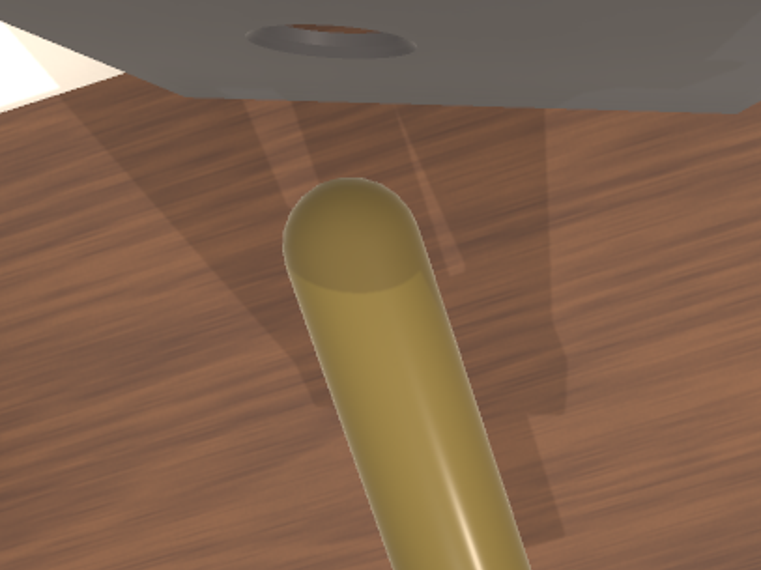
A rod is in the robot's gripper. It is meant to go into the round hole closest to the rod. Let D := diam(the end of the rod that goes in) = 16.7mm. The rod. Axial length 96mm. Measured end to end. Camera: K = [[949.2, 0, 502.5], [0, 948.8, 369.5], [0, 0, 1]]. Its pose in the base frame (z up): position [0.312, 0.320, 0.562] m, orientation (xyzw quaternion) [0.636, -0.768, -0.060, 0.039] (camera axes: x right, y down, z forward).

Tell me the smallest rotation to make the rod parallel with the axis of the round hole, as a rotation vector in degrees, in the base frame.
[0, 1, -19]
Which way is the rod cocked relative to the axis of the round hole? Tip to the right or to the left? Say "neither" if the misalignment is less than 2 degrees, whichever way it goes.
left
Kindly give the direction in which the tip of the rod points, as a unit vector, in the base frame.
[0.99, 0.12, 0.02]
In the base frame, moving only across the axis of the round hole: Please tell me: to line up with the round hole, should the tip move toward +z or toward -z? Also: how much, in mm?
0 mm
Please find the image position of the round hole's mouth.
[332, 43]
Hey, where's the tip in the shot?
[330, 181]
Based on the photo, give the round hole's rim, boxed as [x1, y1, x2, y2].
[256, 27, 407, 57]
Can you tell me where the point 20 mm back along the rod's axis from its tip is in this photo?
[384, 339]
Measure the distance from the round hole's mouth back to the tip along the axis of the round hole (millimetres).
16
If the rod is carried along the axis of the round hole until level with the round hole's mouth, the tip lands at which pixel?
[331, 43]
